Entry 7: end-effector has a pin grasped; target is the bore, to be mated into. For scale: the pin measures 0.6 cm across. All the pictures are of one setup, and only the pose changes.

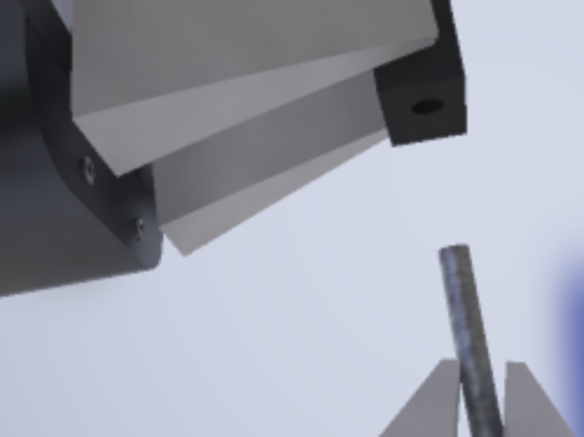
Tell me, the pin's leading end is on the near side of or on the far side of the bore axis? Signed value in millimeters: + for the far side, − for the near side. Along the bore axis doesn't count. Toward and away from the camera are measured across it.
-0.2

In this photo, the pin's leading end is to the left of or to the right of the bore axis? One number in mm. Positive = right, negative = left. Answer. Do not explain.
-0.2

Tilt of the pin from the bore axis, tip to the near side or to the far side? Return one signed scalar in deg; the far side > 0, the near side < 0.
0

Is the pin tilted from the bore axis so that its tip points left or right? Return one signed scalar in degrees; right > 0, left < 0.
1
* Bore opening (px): (428, 106)
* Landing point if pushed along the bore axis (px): (426, 106)
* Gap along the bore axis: 29.9 mm

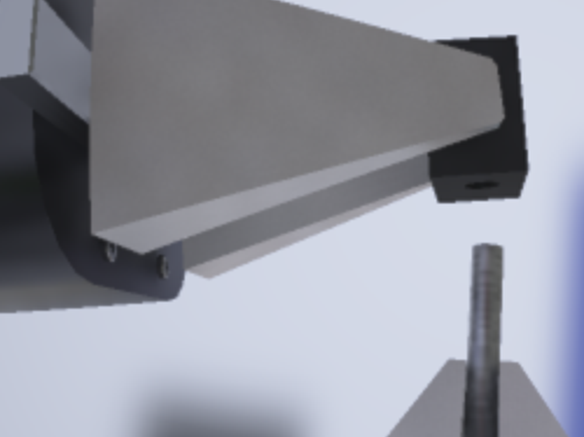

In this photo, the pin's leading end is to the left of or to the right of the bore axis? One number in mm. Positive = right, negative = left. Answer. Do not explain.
0.0

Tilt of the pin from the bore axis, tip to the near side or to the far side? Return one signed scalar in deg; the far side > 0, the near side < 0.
9

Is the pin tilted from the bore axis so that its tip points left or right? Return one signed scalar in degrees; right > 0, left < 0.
7
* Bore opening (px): (482, 185)
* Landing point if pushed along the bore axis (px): (483, 189)
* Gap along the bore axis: 11.2 mm

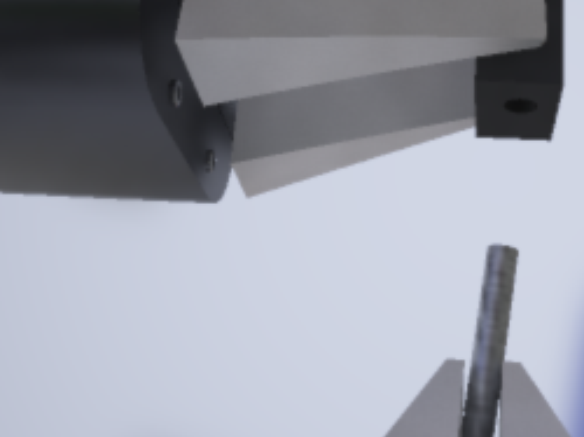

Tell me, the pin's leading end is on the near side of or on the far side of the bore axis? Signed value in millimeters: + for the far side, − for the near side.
-0.6

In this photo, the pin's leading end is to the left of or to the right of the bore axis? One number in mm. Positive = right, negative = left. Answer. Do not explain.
-2.5

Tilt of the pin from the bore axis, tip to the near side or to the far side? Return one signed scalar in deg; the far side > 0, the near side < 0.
1

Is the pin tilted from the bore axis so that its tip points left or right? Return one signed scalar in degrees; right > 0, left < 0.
5
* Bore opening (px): (520, 106)
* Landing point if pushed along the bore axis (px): (508, 104)
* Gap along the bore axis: 30.1 mm

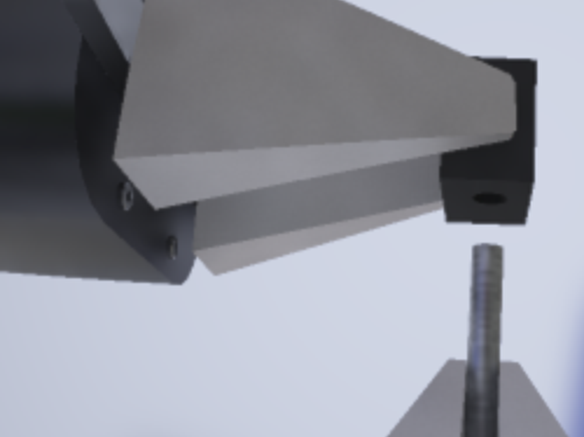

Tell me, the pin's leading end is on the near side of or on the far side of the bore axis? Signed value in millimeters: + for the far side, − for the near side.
0.0

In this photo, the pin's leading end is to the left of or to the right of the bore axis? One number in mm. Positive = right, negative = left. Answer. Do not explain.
0.0

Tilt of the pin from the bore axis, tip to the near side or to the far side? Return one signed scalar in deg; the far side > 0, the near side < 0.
0

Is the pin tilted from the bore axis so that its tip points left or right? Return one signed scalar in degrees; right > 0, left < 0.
0
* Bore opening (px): (490, 198)
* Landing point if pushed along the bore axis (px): (490, 198)
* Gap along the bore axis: 9.7 mm

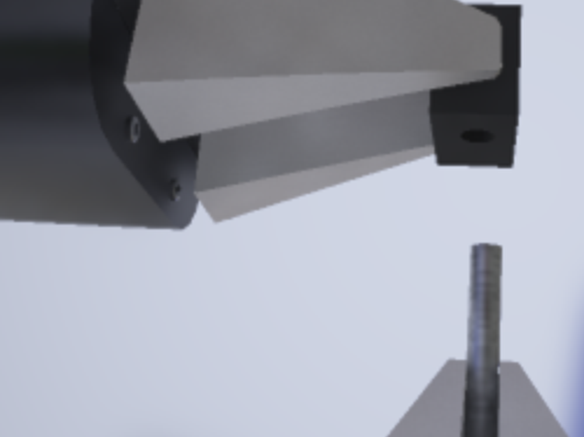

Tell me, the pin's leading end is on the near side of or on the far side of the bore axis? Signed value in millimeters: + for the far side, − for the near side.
-3.2

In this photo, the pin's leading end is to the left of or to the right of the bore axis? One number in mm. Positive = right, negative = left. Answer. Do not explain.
2.6

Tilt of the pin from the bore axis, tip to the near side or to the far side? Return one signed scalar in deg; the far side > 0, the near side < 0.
0

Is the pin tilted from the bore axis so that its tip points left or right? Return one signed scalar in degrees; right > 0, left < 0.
0
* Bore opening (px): (477, 136)
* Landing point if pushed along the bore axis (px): (490, 130)
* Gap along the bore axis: 23.8 mm

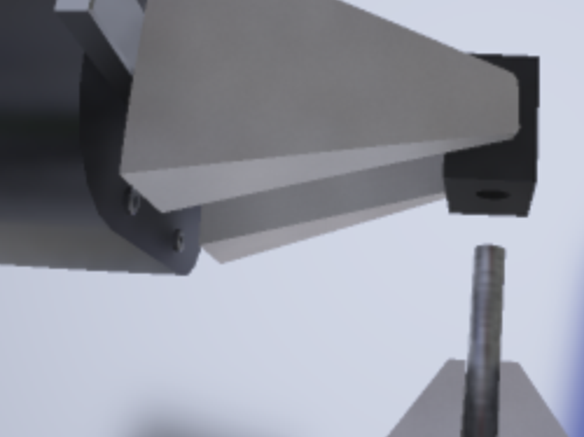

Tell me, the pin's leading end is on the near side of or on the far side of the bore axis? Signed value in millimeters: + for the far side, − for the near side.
-0.2

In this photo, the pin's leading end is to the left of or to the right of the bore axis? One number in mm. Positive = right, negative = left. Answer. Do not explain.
-0.2

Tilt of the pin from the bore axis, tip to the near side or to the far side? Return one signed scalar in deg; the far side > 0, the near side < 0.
8

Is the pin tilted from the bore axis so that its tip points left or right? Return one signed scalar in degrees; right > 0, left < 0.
1
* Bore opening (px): (492, 194)
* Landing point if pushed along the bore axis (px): (492, 194)
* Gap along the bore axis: 10.8 mm

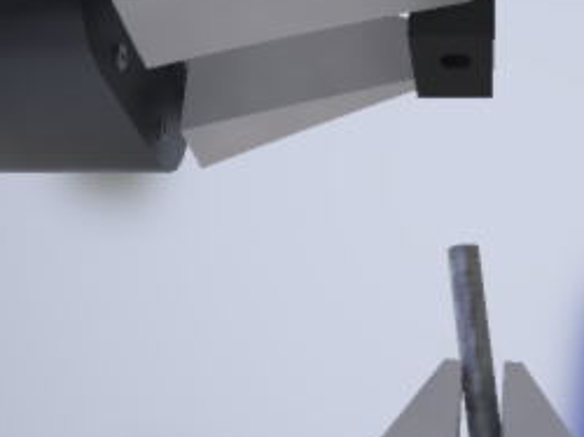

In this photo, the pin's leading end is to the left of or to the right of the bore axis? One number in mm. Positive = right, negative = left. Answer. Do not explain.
2.2

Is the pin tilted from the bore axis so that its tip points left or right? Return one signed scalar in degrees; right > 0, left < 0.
-7
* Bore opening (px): (455, 61)
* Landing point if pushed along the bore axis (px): (466, 61)
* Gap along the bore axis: 39.6 mm
